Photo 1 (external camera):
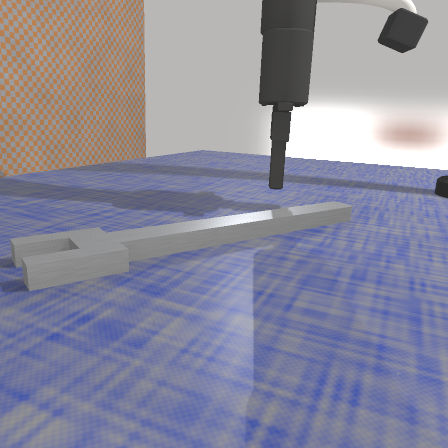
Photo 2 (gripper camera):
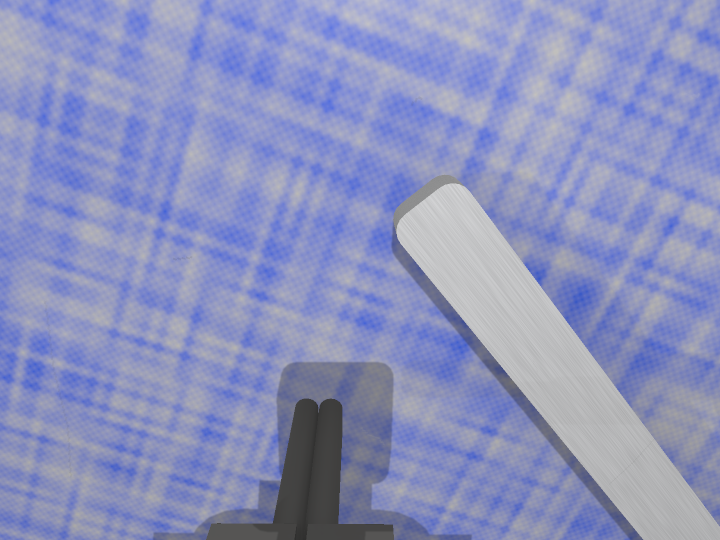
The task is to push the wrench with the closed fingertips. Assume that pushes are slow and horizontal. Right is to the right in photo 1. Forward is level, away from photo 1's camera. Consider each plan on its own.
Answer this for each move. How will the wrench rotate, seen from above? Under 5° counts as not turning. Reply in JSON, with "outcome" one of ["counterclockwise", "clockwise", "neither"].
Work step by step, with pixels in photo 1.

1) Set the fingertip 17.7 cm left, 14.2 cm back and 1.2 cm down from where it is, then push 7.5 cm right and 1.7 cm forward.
Center of mass: (209, 232)
Path: (16, 238) to (143, 234)
Looking along the push, its line passes 0.2 cm right of the center of mass.
That leaves almost no lever to turn it.
Answer: {"outcome": "neither"}

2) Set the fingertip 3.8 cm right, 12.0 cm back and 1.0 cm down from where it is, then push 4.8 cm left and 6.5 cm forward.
Center of mass: (209, 232)
Path: (352, 236) to (270, 211)
Looking along the push, its line passes 7.4 cm right of the center of mass.
Pushing on the right turns it counterclockwise.
Answer: {"outcome": "counterclockwise"}

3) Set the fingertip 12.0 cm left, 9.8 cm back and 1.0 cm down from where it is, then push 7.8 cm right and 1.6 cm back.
Center of mass: (209, 232)
Path: (125, 220) to (233, 230)
Looking along the push, its line passes 0.3 cm left of the center of mass.
That leaves almost no lever to turn it.
Answer: {"outcome": "neither"}
